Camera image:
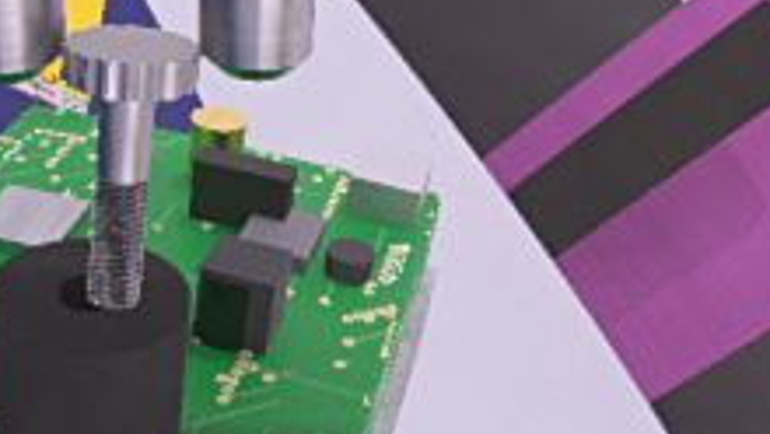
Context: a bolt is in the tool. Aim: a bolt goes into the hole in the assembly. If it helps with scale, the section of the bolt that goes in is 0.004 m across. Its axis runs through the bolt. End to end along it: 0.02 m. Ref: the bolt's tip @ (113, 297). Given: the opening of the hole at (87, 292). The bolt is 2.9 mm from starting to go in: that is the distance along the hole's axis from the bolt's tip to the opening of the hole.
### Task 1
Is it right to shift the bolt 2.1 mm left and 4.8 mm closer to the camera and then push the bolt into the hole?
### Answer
Not yet. That move goes the wrong way. Tilt the bolt's tail end 6° closer to the camera, pivoting on its tip. Move the bolt 2.1 mm left and 4.8 mm farther from the camera. Then guide it straight in.
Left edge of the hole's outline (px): (55, 292)
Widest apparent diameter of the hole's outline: 64 px
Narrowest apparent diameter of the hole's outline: 36 px
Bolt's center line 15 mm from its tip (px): (126, 114)
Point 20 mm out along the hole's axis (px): (94, 67)
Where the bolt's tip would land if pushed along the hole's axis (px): (112, 328)
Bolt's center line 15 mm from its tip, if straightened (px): (121, 122)
